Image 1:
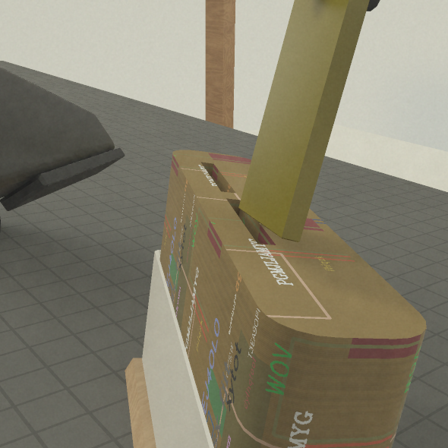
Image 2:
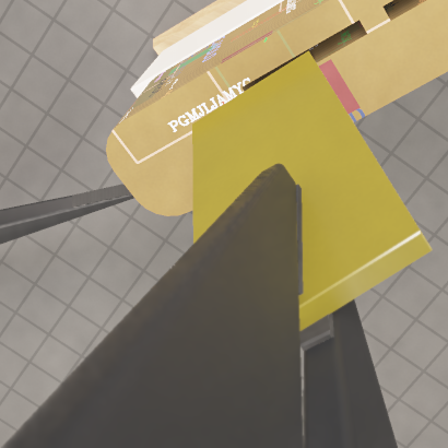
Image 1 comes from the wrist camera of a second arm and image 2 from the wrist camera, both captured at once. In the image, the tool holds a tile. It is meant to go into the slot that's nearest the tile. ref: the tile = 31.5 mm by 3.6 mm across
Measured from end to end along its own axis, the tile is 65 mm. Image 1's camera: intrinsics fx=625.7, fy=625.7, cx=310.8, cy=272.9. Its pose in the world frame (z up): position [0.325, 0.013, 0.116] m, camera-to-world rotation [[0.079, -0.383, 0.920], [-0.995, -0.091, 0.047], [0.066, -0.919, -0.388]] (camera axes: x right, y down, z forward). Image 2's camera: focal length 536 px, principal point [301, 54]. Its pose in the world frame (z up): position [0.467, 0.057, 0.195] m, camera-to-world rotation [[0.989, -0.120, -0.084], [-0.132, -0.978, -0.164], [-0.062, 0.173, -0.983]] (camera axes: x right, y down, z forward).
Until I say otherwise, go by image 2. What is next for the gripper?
Swing the tile's rear end 11° left, pivoting on its tip. Move the tile 11 mm right and 8 mm toward the camera. Then push it straight in.
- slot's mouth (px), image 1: [248, 219]
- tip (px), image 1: [265, 223]
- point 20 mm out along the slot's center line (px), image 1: [263, 130]
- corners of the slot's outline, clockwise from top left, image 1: [225, 198], [241, 200], [276, 245], [257, 243]
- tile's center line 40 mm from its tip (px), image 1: [321, 23]
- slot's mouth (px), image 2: [303, 61]
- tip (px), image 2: [254, 93]
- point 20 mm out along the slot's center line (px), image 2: [304, 91]
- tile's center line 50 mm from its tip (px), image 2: [292, 231]
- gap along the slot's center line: 3 mm
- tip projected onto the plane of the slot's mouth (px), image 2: [255, 87]
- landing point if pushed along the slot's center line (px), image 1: [262, 239]
